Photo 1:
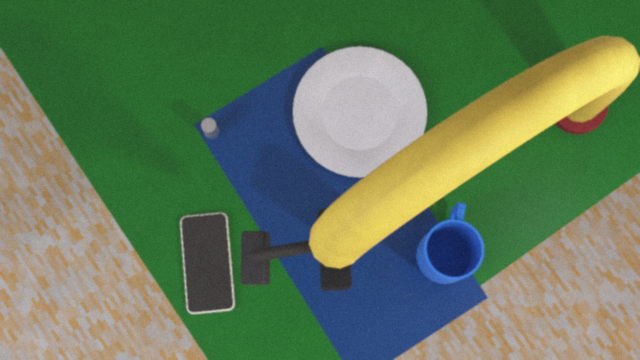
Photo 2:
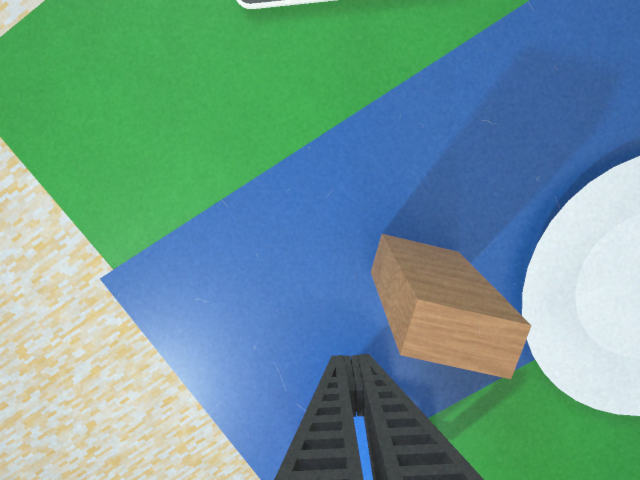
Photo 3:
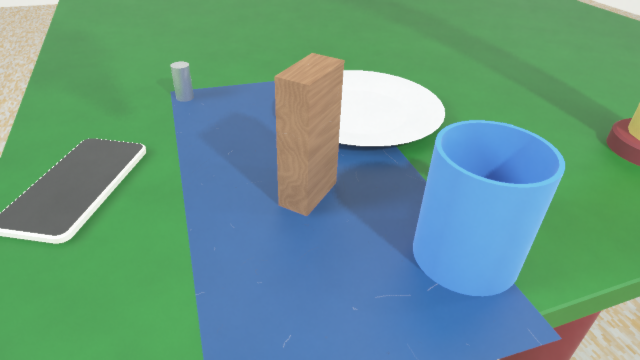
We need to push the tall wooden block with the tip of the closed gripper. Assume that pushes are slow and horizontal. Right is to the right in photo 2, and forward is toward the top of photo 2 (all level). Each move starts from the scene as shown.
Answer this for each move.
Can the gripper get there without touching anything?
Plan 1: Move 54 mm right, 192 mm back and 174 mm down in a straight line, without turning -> No.
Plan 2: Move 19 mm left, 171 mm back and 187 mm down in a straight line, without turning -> No.
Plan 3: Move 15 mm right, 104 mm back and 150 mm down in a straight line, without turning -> Yes.
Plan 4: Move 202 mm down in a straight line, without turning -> No.
